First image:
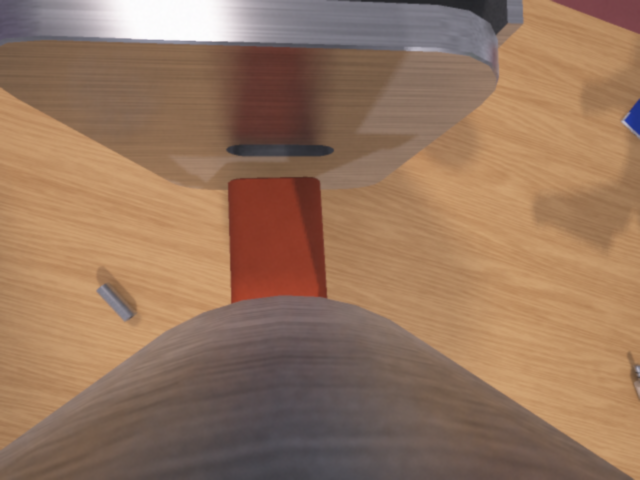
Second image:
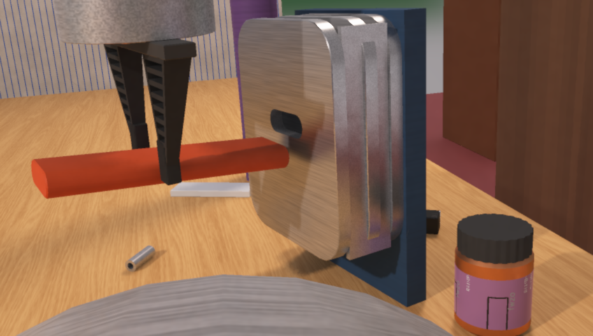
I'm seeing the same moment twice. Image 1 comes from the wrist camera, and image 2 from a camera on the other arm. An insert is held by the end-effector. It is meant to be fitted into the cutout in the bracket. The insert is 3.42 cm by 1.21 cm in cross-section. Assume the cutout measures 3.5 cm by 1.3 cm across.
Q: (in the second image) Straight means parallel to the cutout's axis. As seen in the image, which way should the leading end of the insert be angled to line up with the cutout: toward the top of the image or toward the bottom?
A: top
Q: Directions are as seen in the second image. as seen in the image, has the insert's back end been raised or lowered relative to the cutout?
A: it's been raised.
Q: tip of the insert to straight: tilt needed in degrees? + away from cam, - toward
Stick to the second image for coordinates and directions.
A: -3°
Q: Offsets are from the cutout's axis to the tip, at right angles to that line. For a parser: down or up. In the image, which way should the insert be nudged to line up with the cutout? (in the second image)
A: up
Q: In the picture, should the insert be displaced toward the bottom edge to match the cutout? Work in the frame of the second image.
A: No
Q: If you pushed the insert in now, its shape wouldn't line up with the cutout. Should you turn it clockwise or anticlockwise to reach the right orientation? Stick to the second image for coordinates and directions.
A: Turn it anticlockwise.
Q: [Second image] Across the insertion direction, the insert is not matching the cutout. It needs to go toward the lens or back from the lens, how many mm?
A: Toward the lens, 6.9 mm.
